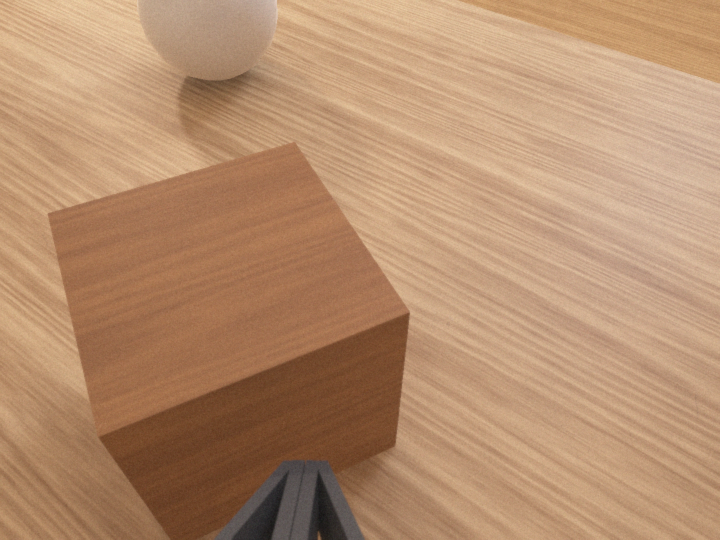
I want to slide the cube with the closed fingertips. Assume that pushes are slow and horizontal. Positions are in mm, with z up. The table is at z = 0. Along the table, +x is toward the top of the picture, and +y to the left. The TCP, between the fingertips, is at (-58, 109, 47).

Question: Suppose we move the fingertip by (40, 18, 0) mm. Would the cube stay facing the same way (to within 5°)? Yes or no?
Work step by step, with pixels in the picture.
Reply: The push goes from (306, 490) to (238, 321).
In the picture, it goes mostly up.
The center of mass is at (237, 340). Projected to the push's height, it's at (227, 304).
The push's line passes through the center of mass.
Pushing up, through the center of mass, slides it with almost no turn.
Answer: Yes
